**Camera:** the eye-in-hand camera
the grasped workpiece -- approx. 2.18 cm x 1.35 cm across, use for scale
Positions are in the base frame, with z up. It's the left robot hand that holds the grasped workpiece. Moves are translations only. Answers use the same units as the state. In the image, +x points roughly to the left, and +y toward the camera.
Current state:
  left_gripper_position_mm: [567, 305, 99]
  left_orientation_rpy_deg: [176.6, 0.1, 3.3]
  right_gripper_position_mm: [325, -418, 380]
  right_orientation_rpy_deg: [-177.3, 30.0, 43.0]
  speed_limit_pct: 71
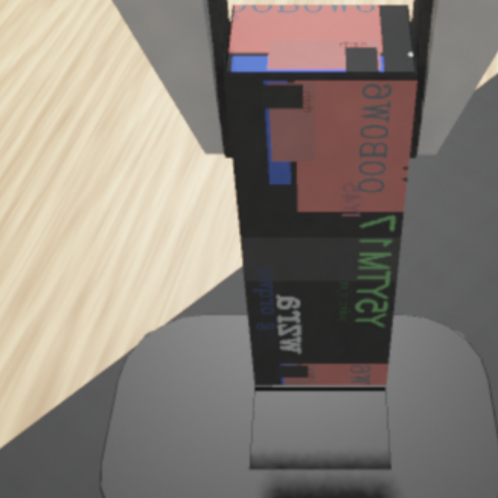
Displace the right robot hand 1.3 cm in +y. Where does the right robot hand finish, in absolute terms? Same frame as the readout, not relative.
[325, -405, 380]

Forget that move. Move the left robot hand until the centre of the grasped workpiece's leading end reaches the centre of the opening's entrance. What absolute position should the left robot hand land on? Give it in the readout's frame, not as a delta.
[567, 307, 78]
